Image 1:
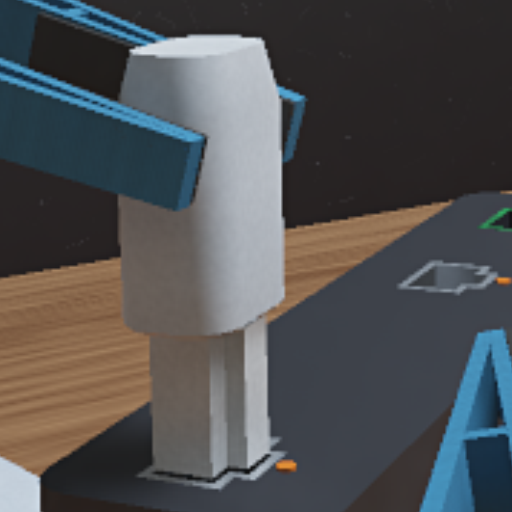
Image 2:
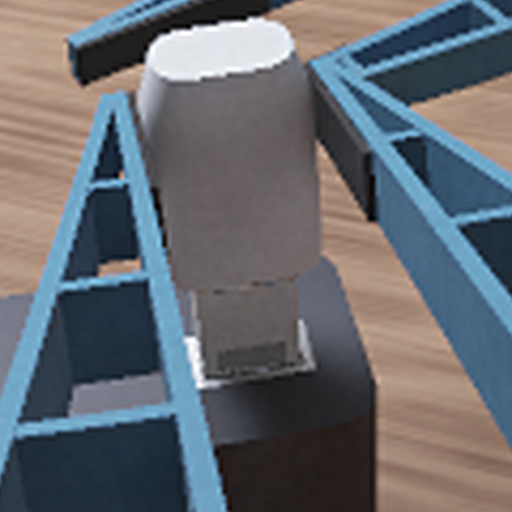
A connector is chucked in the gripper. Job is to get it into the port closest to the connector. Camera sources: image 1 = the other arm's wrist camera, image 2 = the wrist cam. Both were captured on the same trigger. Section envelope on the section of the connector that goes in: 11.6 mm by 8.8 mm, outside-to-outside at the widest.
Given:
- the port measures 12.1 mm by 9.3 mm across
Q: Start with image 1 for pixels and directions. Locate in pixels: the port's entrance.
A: (210,457)

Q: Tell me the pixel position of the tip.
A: (209,455)

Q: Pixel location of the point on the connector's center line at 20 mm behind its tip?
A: (204,265)

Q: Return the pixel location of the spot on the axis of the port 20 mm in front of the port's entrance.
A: (204,267)

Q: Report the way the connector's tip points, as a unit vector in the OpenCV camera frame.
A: [0.01, 0.98, 0.18]

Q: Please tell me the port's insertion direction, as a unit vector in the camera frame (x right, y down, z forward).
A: [0.01, 0.98, 0.18]

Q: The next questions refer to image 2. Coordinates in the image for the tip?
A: (248,353)

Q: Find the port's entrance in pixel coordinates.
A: (249,353)

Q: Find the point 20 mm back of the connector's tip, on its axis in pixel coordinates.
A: (236,219)

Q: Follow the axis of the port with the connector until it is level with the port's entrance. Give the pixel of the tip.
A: (248,354)

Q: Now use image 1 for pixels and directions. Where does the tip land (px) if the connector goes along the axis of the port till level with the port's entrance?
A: (210,456)

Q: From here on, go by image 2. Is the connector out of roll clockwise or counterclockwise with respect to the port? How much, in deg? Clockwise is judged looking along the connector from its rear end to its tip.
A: 0°

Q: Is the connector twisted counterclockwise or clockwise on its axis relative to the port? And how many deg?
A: 0°

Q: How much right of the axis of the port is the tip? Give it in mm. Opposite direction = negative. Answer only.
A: 0

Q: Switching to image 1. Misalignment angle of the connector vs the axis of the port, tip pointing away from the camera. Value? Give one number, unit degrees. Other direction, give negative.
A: 0

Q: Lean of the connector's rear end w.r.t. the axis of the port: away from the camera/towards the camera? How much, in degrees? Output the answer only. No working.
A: 0°
